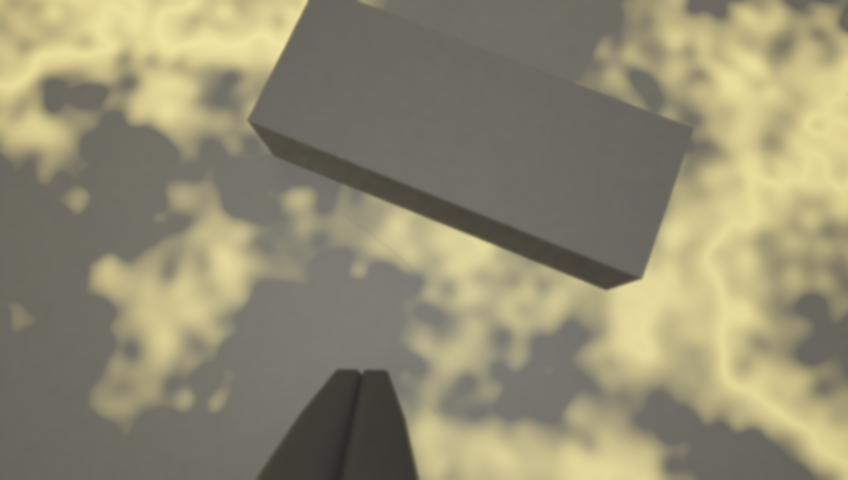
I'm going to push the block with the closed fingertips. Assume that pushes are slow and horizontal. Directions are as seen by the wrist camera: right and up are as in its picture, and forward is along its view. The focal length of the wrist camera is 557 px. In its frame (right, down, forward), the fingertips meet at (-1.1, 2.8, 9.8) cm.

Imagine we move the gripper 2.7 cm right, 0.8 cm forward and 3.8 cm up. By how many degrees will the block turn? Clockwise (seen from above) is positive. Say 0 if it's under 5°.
-23

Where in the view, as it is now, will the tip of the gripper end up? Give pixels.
(509, 188)
